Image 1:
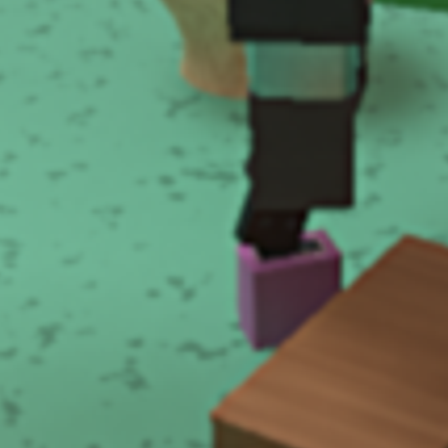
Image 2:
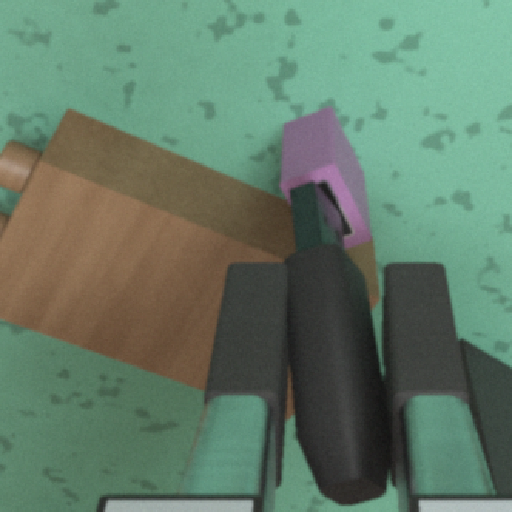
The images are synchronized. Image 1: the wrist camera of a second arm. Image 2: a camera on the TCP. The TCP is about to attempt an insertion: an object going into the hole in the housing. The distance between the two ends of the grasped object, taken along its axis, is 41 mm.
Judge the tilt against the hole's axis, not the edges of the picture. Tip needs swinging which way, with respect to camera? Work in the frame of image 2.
Away from the camera.

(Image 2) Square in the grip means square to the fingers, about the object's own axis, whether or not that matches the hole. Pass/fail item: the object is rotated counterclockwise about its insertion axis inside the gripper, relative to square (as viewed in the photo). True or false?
True

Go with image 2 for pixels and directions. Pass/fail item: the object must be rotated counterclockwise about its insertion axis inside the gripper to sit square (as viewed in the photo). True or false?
False

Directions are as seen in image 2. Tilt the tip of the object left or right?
Right

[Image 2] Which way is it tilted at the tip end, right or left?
left

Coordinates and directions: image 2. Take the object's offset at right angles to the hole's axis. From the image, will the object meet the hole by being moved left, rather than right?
No

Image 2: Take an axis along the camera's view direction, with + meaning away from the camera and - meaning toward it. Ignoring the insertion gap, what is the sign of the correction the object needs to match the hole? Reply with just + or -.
+

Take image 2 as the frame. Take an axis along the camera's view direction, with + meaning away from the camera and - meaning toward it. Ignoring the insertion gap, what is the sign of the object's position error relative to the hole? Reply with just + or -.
-
